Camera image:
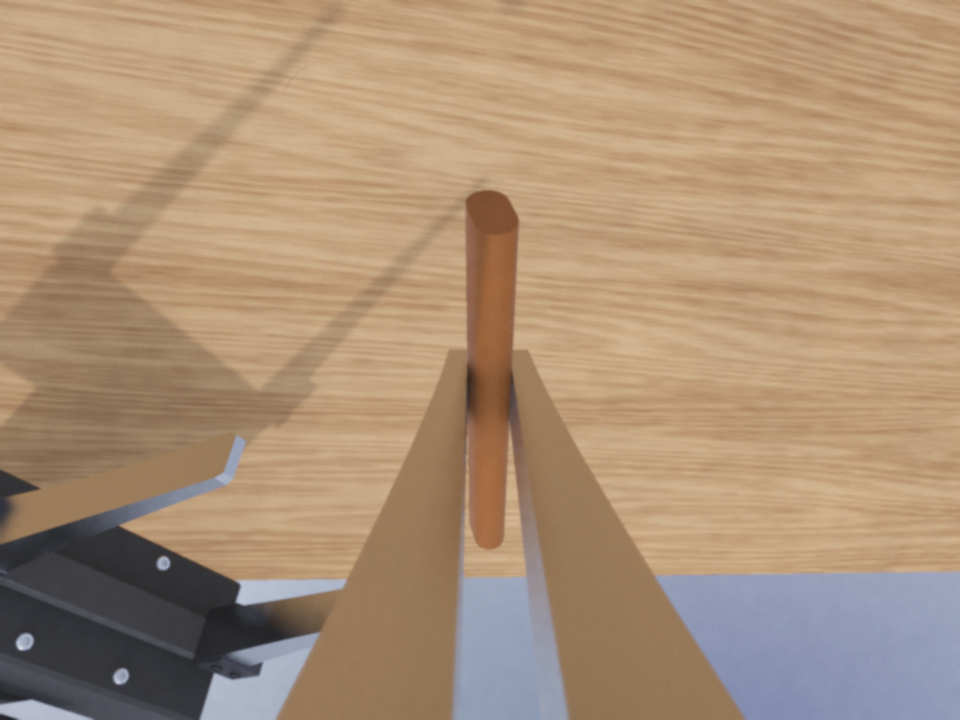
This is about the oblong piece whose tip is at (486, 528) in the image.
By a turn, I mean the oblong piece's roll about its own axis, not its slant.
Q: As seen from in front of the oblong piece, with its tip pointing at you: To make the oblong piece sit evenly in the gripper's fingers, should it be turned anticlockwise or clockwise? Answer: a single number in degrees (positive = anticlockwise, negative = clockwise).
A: +16.4
